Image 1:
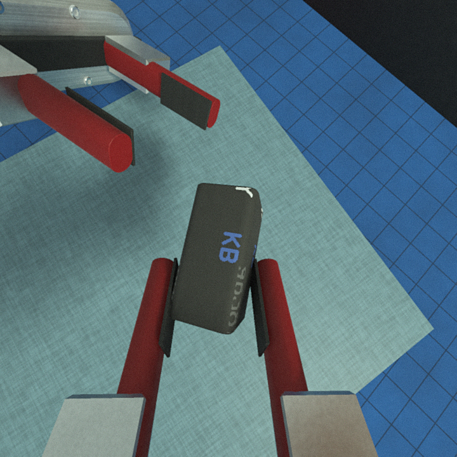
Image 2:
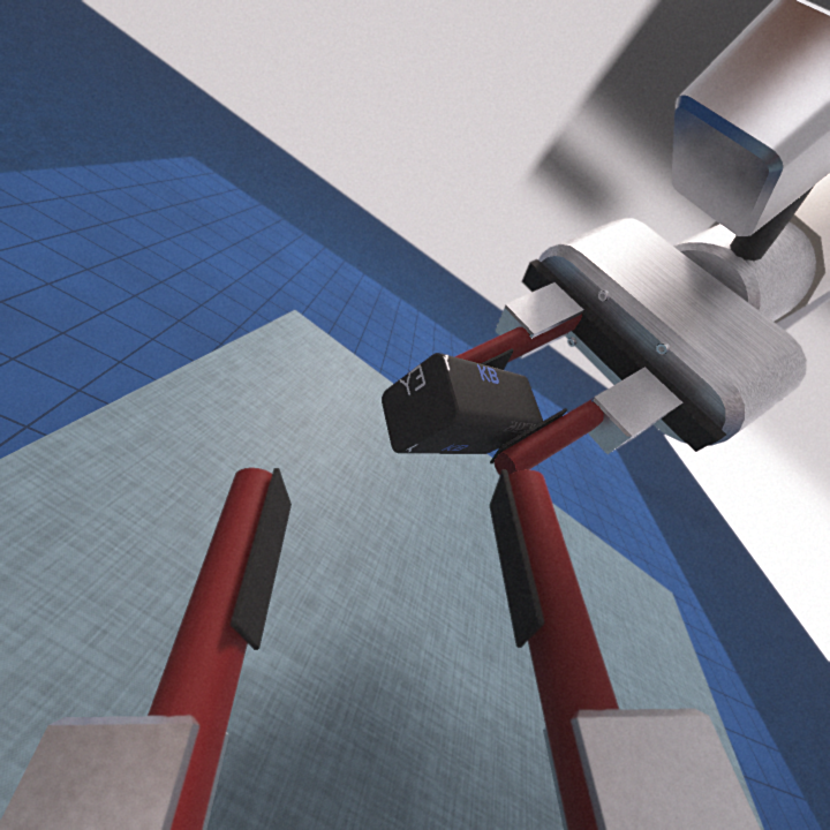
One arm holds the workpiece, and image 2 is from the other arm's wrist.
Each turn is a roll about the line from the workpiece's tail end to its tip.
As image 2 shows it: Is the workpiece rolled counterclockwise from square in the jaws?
No

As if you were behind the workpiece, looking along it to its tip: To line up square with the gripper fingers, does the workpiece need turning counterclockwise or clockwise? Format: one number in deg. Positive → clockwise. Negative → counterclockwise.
+16.5

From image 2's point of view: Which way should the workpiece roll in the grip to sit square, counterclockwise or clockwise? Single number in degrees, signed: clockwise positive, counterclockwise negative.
-16.5
